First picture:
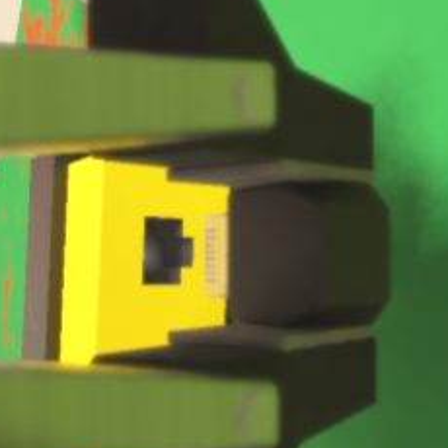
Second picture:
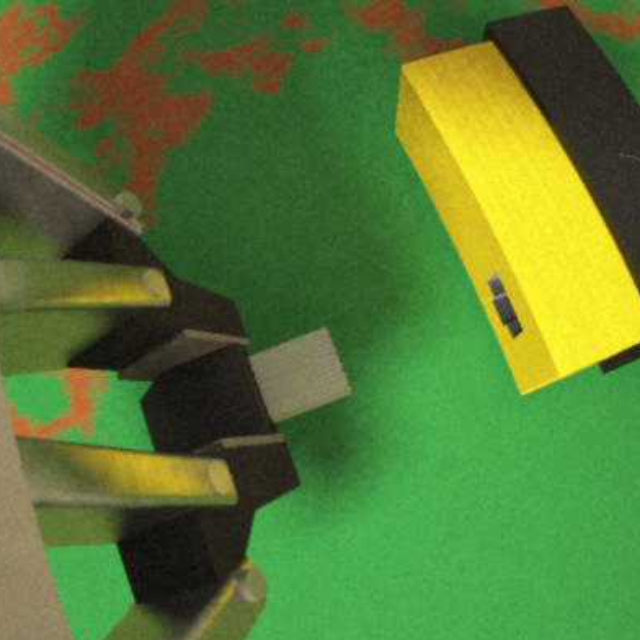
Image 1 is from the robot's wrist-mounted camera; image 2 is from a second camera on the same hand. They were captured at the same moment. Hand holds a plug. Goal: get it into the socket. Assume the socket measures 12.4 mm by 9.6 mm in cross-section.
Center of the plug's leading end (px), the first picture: [224, 255]
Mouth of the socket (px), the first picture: [162, 251]
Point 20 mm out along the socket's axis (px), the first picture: [206, 249]
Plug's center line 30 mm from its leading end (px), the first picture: [330, 254]
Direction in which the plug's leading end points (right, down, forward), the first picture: [-0.54, 0.03, 0.84]
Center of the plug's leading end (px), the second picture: [338, 360]
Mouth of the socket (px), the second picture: [504, 305]
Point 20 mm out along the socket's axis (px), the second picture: [410, 342]
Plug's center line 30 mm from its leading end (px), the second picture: [184, 420]
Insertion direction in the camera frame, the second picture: [0.93, -0.36, -0.10]
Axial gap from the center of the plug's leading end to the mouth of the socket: 33.7 mm
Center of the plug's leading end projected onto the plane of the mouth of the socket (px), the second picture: [506, 295]
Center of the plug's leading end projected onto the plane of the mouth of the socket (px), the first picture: [147, 256]
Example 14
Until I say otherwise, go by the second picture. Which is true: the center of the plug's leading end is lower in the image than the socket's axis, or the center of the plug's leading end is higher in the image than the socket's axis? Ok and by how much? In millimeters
Higher, 1.6 mm
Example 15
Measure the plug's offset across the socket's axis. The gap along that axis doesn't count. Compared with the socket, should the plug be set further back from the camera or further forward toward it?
Further back
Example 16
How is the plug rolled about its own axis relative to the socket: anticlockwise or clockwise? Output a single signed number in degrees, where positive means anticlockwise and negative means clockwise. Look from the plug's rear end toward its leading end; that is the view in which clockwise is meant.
3
